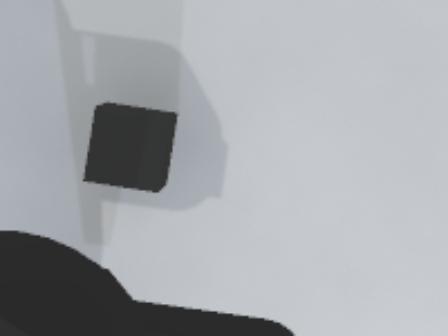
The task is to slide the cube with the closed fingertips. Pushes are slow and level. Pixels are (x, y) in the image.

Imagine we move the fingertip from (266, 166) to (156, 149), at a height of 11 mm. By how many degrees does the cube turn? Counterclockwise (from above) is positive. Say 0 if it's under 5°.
0
